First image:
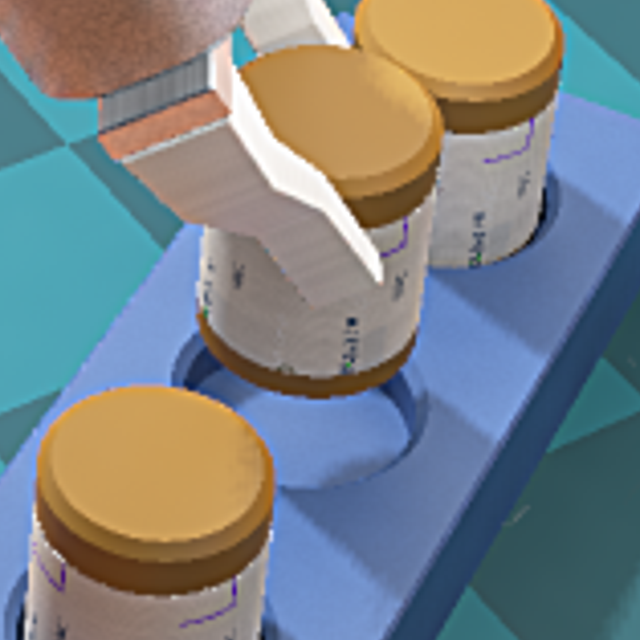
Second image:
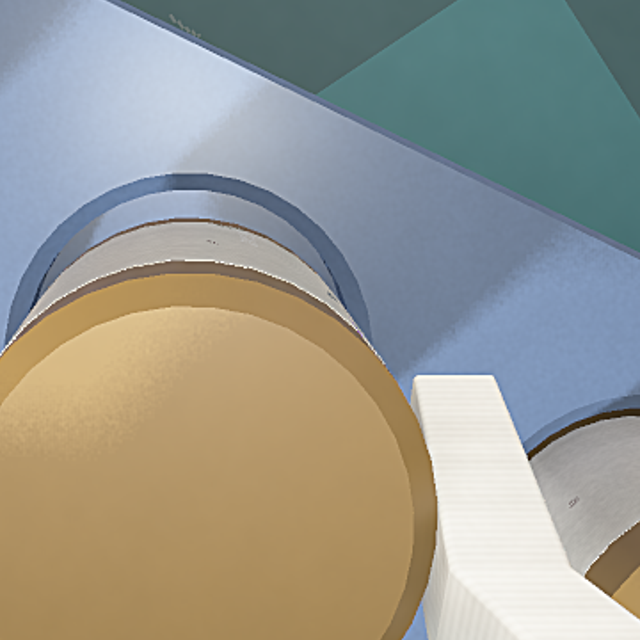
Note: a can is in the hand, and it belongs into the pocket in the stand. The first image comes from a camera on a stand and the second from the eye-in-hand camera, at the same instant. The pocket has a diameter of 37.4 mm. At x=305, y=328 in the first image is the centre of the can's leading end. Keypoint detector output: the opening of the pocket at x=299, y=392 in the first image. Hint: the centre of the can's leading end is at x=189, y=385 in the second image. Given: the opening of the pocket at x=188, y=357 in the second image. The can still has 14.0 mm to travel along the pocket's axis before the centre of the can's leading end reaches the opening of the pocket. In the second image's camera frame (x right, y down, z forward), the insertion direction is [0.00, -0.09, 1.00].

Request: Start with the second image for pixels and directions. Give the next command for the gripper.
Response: It's lined up and straight, so slide it straight in.
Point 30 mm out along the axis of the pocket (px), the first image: x=315, y=254
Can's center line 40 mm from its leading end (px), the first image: x=327, y=137
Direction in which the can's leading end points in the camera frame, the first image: [-0.03, 0.83, 0.55]
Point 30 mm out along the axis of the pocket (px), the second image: x=188, y=420
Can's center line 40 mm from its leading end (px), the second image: x=189, y=504
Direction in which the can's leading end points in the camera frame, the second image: [0.00, -0.10, 1.00]
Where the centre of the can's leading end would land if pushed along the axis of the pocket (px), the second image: x=189, y=359
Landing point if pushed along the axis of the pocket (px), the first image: x=298, y=392
